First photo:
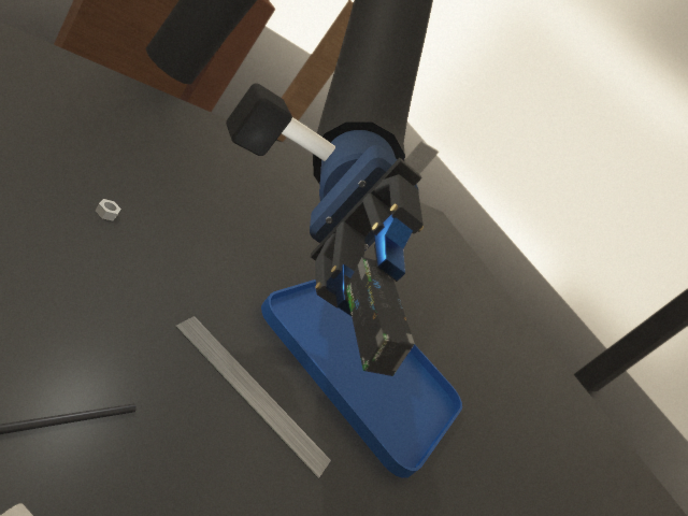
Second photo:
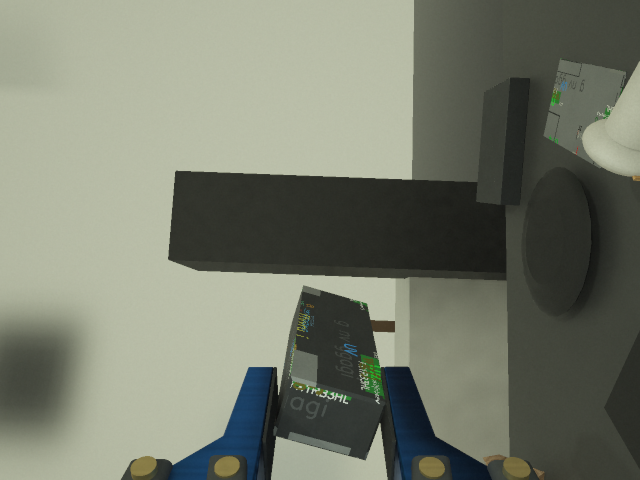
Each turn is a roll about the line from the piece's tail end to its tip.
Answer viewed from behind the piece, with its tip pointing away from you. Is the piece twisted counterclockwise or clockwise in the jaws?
Clockwise

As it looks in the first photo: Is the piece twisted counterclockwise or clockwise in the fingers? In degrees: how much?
17° counterclockwise
